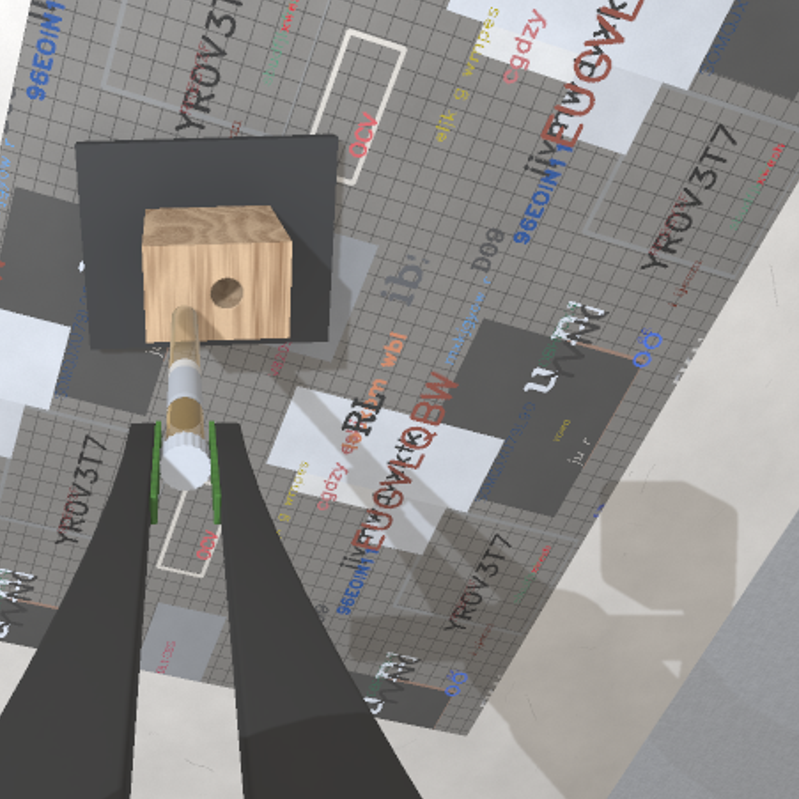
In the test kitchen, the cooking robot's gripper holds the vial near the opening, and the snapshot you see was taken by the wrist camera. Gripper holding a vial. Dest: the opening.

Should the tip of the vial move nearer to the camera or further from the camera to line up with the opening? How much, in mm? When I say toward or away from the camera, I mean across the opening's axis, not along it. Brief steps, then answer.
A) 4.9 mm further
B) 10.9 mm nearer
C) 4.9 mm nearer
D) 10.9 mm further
Tip at [184, 316], opening at [227, 294]
Gap along the axis ≈ 3.1 mm
Pushed straight in, it lands at [184, 313]
Its miss has a component of 12.7 px further from the camera
Scale that way ≈ 2.57 px/mm
Offset = 12.7 / 2.57 = 4.9 mm
Answer: C

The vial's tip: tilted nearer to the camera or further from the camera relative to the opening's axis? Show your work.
If it were straight, the vial would be seen about 23° from end-on
It's seen about 20° from end-on
Its tail end leans 23 - 20 = 3° nearer to the camera, so its tip points further from the camera
Answer: Further

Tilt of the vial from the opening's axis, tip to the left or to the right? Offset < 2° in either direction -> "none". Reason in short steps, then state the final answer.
Tip at [184, 316]
50 mm back along its center line: [184, 375]
If it were straight, that would be at [189, 384]
The difference has a component of 3.2 px to the left
At about 3.47 px/mm, that's 3.2 / 3.47 = 0.9 mm
Its tail end leans asin(0.9 / 50) = 1° that way, so its tip points to the right
Answer: none
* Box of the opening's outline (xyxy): [211, 279, 243, 309]
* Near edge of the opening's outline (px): [224, 279]
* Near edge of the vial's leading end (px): [182, 306]
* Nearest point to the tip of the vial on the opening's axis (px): [227, 297]
